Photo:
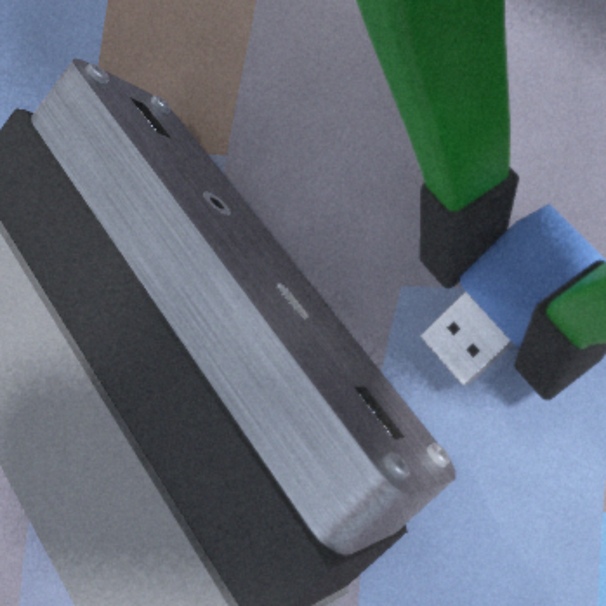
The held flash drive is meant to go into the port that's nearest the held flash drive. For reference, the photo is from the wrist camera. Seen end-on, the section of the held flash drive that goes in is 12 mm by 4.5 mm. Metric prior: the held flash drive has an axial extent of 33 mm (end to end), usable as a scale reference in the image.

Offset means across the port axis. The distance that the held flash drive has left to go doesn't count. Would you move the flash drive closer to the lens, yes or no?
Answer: Yes
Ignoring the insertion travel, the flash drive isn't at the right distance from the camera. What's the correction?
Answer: Bring it closer to the camera.
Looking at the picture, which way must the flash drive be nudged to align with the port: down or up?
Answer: Up
